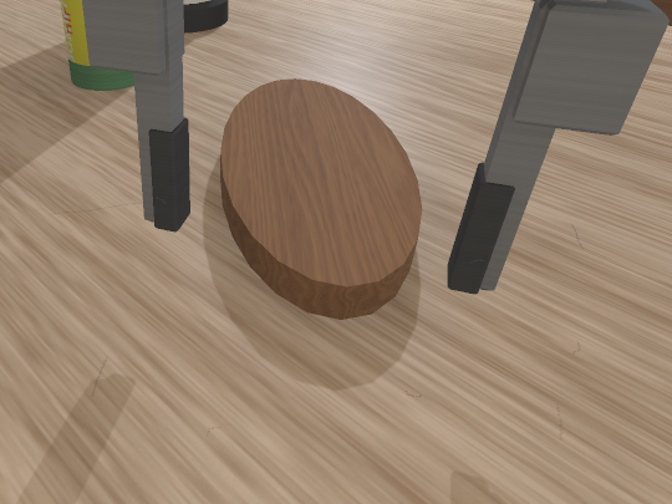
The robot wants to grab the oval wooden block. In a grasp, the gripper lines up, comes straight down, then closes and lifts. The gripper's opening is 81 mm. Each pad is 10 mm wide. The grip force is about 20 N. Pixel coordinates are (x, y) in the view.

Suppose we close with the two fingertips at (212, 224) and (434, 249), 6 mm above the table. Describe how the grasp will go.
It's held firmly, and lifts cleanly.
